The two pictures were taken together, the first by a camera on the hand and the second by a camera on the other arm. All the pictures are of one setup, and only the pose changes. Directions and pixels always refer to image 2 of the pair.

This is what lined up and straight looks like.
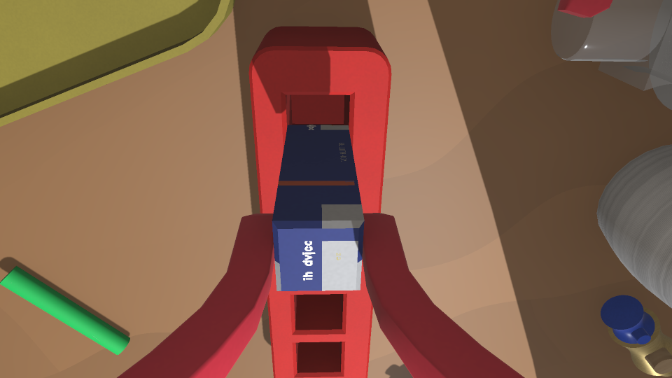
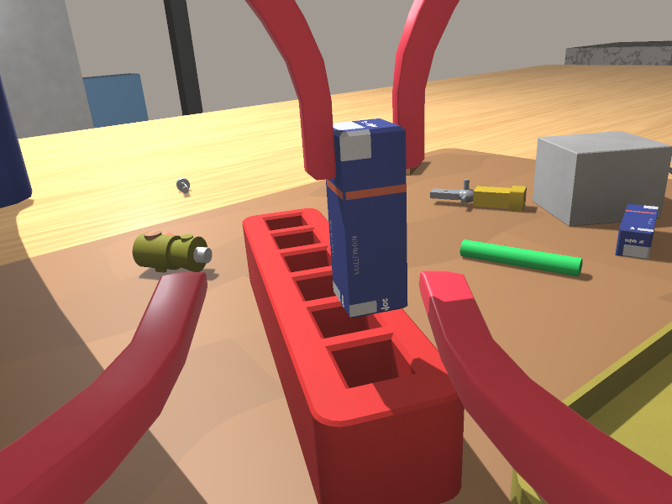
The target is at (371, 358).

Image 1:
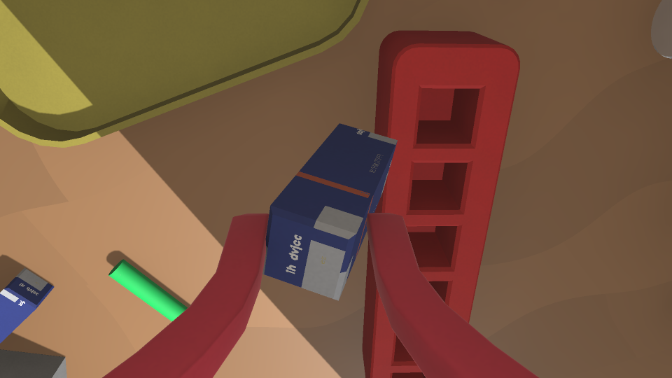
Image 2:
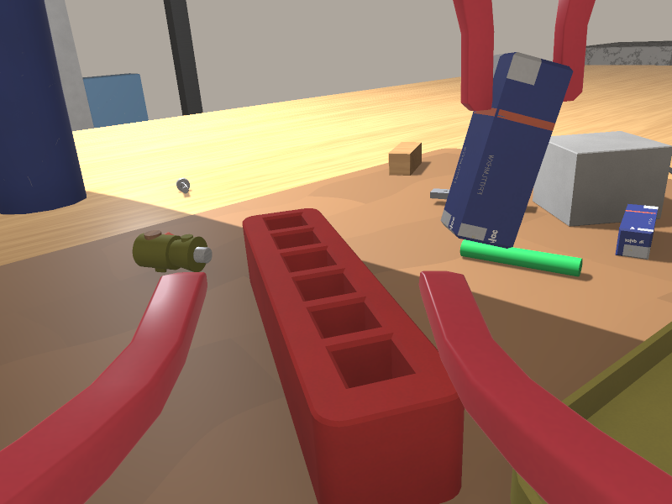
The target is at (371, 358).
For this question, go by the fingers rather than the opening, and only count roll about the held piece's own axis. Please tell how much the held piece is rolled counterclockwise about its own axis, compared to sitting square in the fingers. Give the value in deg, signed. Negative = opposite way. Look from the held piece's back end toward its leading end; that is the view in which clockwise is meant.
-10

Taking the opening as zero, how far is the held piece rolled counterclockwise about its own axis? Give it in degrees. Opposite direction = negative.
-11

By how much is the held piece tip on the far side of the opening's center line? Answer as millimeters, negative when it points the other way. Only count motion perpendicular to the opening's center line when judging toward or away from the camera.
14.0

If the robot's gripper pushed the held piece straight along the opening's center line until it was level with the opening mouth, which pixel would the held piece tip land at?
(470, 335)

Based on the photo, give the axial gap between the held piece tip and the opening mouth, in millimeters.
31.6

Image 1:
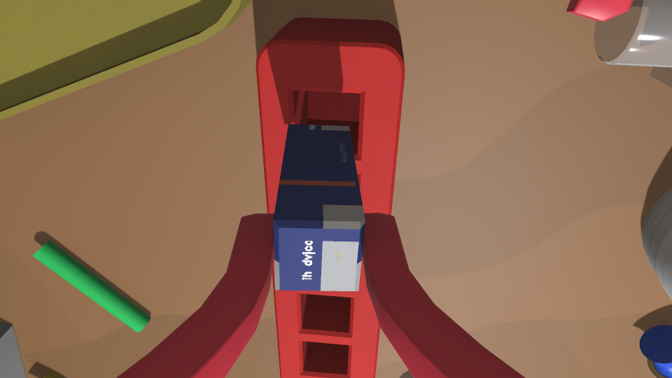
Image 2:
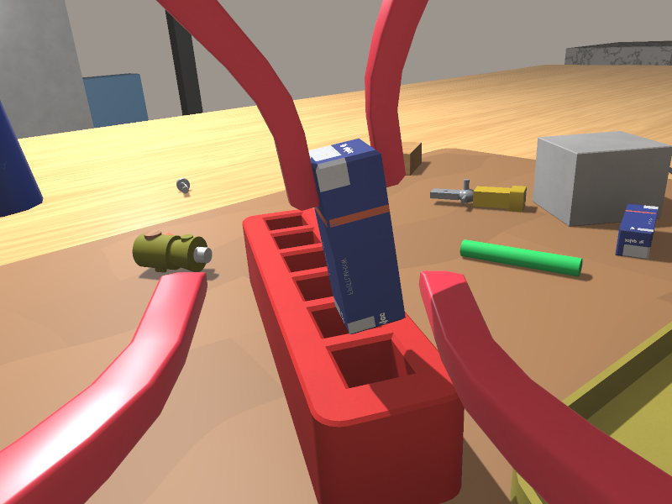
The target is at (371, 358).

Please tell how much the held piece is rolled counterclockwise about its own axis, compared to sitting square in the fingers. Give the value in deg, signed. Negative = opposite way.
-2

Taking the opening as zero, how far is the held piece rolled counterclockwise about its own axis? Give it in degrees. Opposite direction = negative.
-2

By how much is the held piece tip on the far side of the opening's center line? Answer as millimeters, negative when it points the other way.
2.4

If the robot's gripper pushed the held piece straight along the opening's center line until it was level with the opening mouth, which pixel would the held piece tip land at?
(371, 353)

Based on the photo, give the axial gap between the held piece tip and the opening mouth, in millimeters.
13.0

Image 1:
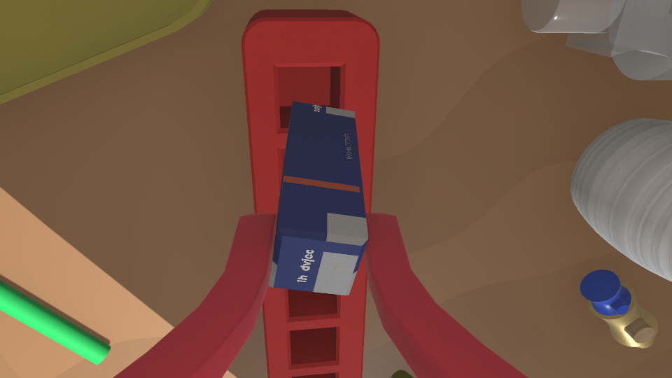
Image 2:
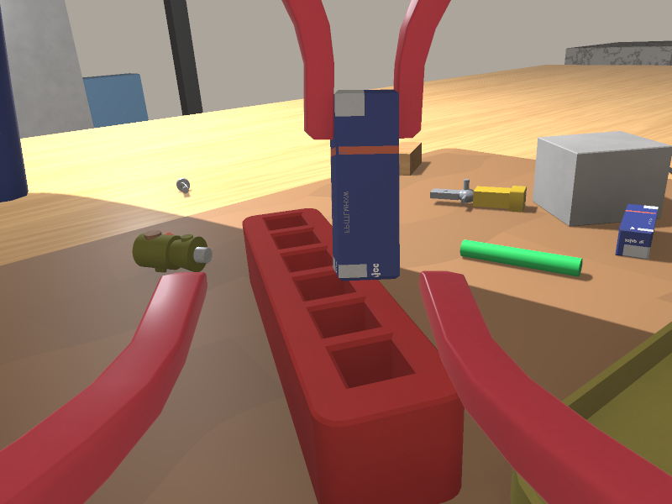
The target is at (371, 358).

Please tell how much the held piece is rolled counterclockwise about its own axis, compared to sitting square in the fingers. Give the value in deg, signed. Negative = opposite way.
-10

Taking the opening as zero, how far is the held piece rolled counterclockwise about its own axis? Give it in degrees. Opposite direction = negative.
-10

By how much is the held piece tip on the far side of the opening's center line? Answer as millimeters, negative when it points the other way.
2.0

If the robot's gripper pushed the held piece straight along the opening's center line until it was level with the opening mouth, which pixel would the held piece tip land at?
(368, 354)

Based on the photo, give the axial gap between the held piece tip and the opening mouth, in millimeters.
25.3

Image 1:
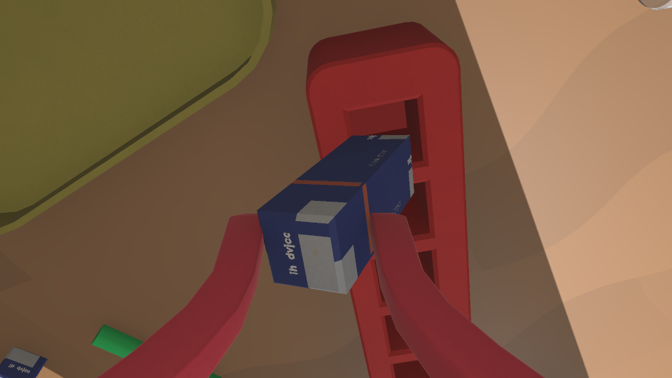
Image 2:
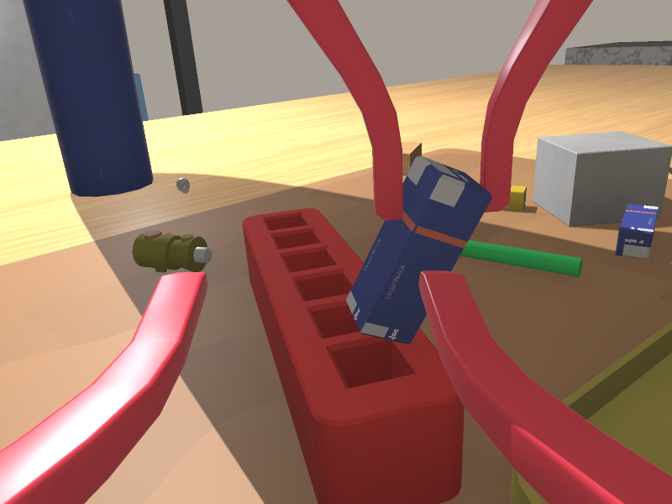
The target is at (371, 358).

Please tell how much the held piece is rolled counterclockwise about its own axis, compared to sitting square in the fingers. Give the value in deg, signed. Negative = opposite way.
10

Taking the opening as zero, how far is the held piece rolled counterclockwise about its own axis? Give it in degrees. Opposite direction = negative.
-1

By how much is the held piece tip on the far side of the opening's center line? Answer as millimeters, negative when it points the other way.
3.2

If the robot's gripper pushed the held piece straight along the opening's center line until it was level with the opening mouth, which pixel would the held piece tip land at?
(376, 352)

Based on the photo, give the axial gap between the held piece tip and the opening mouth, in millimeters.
9.4
